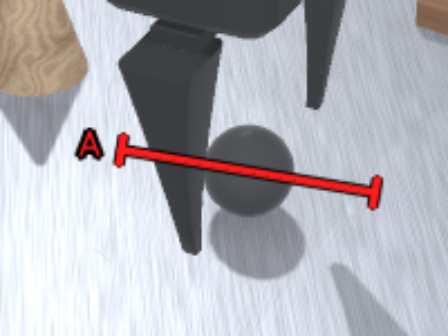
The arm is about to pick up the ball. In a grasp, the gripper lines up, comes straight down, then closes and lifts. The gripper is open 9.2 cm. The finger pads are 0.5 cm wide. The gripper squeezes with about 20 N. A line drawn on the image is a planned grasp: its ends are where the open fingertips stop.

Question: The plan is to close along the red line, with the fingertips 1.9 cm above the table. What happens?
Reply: It's held firmly, and lifts cleanly.
